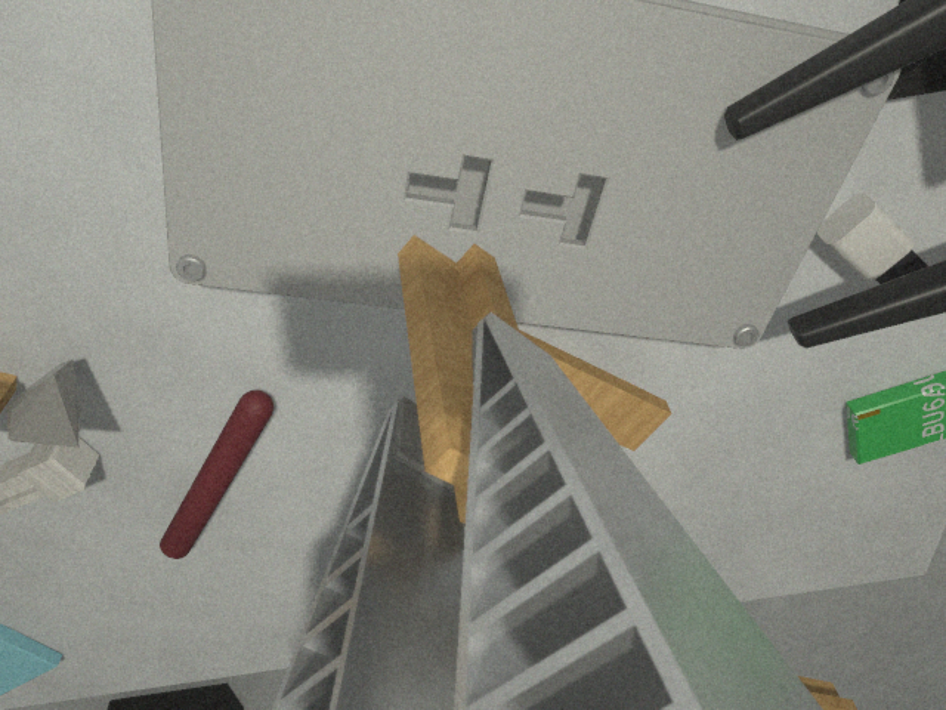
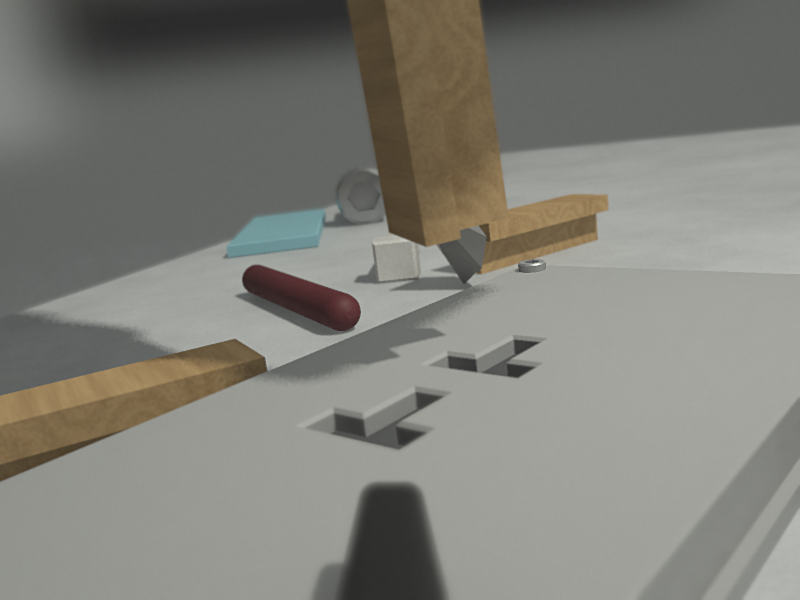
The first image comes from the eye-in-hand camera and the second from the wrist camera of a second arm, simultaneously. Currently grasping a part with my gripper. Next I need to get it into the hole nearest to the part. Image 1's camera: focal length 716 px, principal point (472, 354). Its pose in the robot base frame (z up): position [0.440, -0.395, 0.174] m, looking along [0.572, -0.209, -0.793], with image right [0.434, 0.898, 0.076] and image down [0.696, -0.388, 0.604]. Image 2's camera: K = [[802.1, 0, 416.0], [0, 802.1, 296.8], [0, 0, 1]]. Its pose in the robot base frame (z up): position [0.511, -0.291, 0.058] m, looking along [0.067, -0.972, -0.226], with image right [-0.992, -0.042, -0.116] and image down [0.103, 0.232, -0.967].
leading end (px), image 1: (438, 265)
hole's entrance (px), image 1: (446, 192)
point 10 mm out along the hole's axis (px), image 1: (448, 211)
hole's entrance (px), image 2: (499, 352)
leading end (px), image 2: (454, 227)
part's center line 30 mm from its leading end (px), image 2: (426, 45)
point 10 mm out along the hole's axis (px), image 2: (494, 295)
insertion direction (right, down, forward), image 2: [0.12, 0.97, 0.23]
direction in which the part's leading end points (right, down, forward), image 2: [0.17, 0.95, 0.28]
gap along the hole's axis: 21.1 mm
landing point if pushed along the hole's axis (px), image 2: (467, 345)
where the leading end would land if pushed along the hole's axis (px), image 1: (434, 221)
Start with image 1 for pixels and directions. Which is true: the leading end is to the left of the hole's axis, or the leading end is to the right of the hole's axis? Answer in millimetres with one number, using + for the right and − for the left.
-3.4
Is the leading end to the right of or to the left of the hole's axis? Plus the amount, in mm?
left, 3.4 mm
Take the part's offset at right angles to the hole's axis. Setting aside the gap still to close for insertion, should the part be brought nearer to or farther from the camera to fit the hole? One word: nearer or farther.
nearer
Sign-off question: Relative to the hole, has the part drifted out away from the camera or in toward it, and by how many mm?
Out away from the camera, 7.2 mm
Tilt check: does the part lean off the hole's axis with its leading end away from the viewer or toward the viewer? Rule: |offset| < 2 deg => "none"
none
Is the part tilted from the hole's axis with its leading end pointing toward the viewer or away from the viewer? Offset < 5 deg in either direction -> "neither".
neither
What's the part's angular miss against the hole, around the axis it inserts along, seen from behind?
30 degrees clockwise
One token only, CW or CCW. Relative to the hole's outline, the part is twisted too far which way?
CW
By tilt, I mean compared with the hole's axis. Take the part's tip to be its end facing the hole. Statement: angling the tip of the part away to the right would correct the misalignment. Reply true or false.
true
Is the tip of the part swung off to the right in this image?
No.
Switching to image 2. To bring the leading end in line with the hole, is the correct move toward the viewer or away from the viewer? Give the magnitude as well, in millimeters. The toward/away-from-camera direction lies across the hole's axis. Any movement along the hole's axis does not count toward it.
toward, 5.9 mm
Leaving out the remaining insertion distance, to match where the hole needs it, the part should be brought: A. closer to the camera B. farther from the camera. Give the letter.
A
